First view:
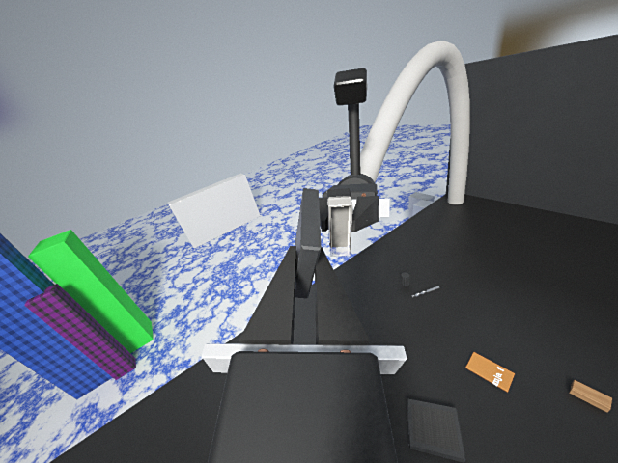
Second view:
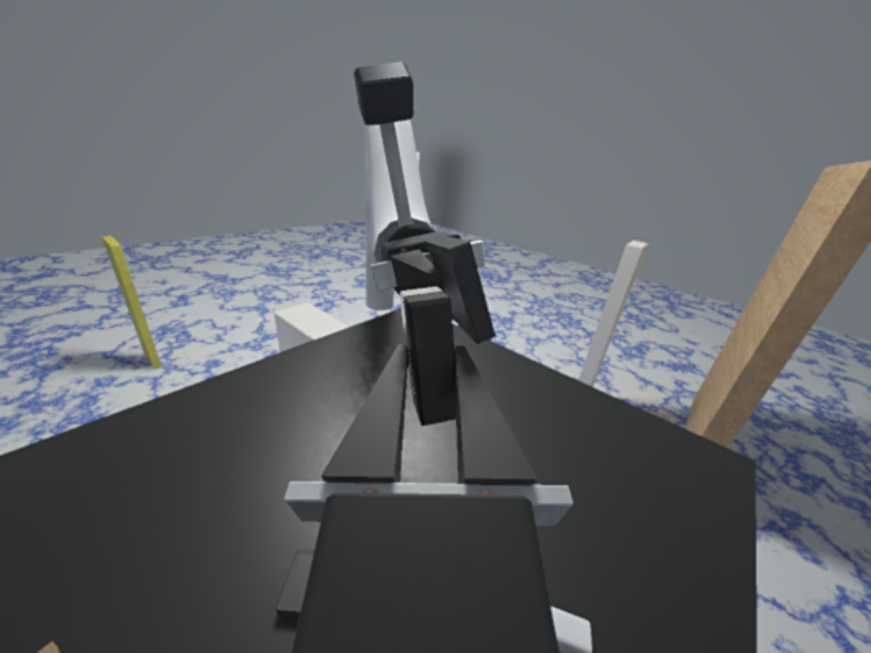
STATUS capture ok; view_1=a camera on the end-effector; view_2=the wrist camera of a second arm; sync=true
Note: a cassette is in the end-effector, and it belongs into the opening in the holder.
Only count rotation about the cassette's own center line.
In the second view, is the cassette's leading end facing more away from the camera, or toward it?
toward
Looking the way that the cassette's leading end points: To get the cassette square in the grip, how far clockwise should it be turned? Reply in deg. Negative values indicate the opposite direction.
-7.0
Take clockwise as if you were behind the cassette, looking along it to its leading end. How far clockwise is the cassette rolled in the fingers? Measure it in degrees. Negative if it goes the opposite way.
7.0
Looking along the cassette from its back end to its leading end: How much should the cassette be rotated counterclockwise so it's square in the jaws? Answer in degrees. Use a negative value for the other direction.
7.0
